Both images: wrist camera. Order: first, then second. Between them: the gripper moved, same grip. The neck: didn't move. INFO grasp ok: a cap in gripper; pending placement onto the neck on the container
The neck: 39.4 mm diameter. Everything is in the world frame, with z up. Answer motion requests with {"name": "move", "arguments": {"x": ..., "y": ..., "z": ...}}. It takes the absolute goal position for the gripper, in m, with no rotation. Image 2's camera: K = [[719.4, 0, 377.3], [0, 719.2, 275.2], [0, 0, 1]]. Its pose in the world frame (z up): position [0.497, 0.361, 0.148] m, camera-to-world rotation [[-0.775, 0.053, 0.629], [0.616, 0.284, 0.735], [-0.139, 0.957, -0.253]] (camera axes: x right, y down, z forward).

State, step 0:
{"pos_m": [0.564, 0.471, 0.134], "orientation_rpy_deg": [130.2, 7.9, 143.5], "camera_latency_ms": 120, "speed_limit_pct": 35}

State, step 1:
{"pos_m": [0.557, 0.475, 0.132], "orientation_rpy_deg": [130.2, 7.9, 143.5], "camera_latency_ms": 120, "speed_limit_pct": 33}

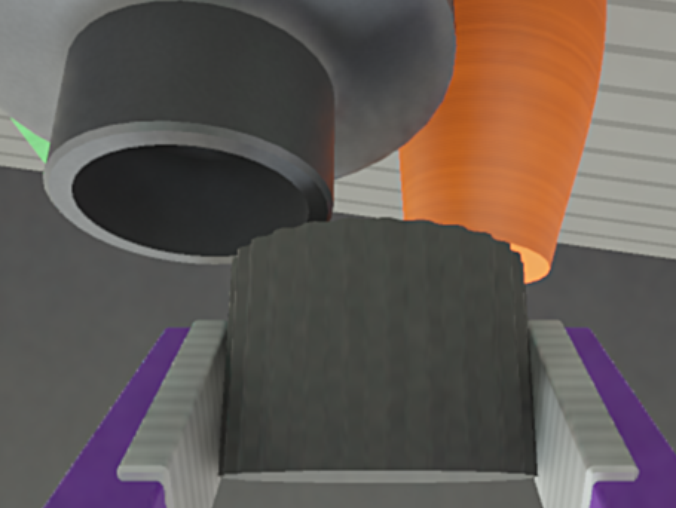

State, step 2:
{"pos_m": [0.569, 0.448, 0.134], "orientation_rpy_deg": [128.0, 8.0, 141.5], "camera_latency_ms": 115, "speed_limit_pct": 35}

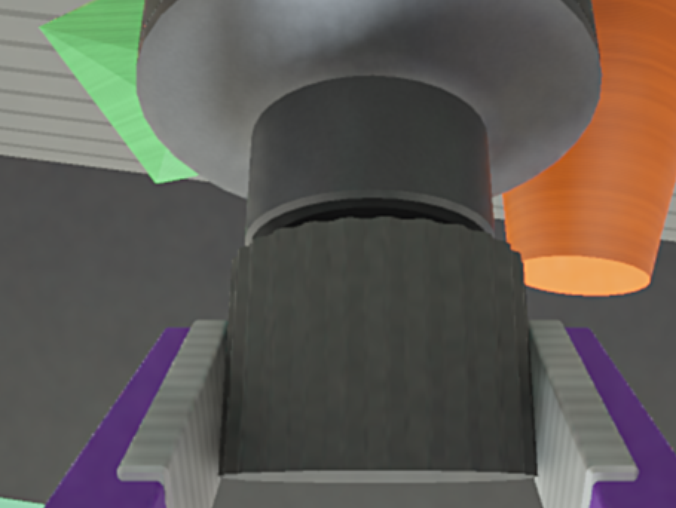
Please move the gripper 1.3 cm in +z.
{"name": "move", "arguments": {"x": 0.569, "y": 0.448, "z": 0.147}}

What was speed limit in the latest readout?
35%

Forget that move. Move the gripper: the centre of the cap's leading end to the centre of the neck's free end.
{"name": "move", "arguments": {"x": 0.570, "y": 0.447, "z": 0.131}}

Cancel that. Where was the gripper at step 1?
[0.557, 0.475, 0.132]
